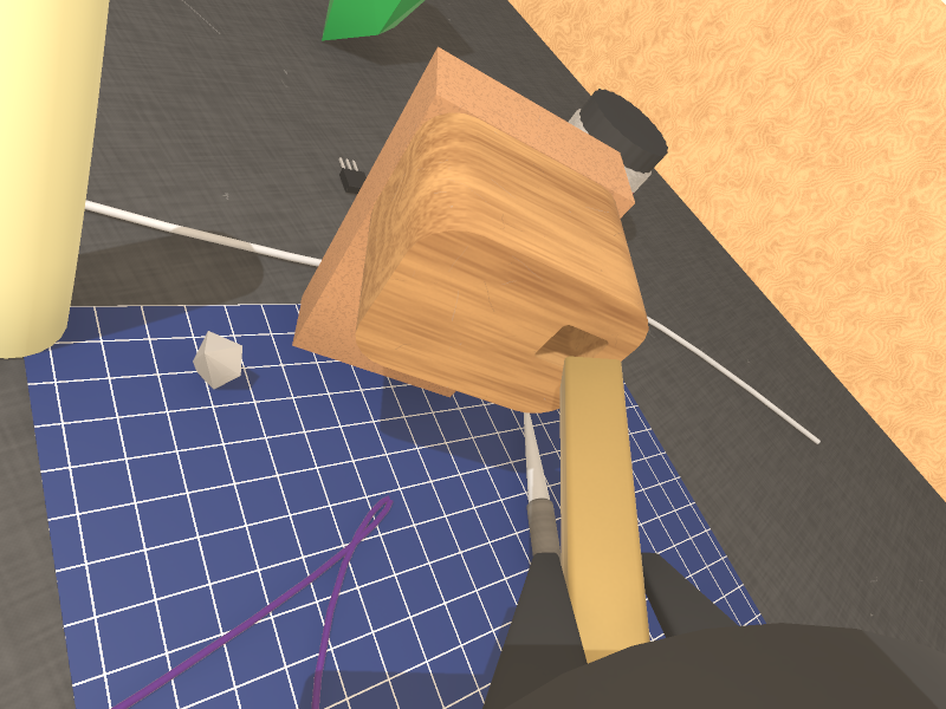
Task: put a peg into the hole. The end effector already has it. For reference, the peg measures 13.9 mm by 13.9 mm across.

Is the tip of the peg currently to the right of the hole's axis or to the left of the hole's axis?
right
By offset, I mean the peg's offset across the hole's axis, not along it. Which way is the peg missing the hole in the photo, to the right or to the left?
It's missing it to the right.
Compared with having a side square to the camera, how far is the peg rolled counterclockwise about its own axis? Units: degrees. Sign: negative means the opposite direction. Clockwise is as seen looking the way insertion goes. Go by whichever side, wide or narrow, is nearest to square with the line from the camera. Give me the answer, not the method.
-10
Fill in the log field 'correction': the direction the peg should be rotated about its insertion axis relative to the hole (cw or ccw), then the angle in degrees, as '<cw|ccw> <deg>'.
cw 31
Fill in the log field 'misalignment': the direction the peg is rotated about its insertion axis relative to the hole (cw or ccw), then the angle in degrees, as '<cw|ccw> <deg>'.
ccw 31
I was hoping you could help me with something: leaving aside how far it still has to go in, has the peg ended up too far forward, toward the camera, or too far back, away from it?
back
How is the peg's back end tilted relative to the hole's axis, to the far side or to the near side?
near side
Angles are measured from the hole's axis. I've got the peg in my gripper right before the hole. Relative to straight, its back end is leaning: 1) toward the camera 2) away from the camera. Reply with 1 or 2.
1
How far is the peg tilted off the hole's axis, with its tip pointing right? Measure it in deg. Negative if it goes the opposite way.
5
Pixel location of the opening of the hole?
(571,349)
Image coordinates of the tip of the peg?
(589,375)
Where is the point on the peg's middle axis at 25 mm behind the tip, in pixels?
(593,456)
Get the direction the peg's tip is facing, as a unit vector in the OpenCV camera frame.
[0.09, -0.71, 0.70]
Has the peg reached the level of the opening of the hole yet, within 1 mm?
no
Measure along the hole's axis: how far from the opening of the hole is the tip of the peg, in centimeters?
0.7 cm
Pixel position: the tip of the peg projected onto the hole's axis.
(574,370)
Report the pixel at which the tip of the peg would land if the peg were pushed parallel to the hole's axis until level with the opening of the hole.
(585,354)
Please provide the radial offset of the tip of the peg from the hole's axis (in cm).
0.5 cm
